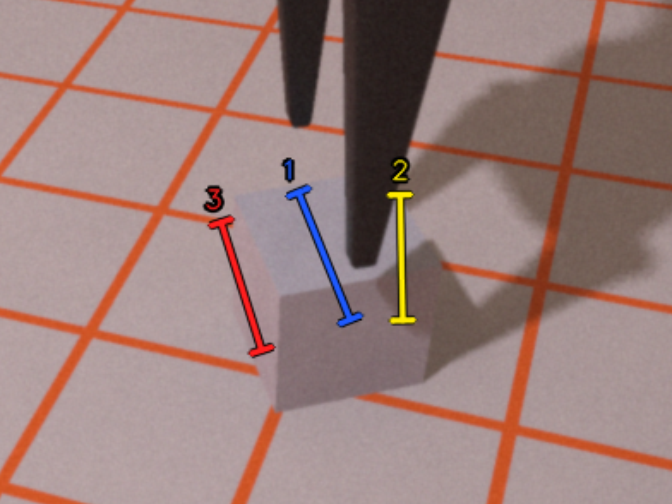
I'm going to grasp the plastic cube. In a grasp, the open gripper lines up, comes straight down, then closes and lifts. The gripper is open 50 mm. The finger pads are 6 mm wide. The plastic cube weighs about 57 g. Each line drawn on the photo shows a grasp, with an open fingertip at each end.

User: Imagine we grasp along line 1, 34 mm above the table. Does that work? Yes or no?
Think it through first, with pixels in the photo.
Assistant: Open fingertips: (298, 192) and (350, 319)
Way in: clear.
The fingers overlap it by 6 mm from their tips.
Width at the pads: 39 mm
Once gripped, the pads press on it head-on.
Weight: about 57 g
Center of mass: (329, 290), 3 mm horizontally from the middle of where it's gripped
The pads can hold that.
Answer: Yes
